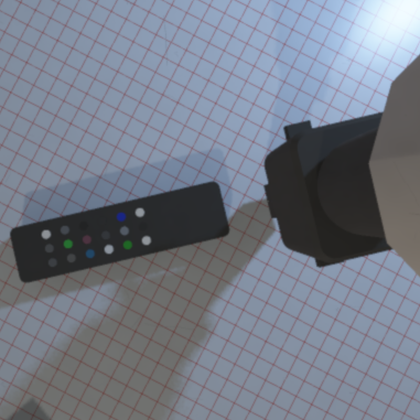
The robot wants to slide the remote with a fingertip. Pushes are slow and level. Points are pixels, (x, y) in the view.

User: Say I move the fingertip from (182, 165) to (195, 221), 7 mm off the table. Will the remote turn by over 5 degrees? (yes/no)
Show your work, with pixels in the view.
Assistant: In the view, it goes mostly down.
The center of mass is at (121, 231).
The push's line passes right of the center of mass.
Pushing down, right of the center of mass, turns it clockwise.
Answer: yes
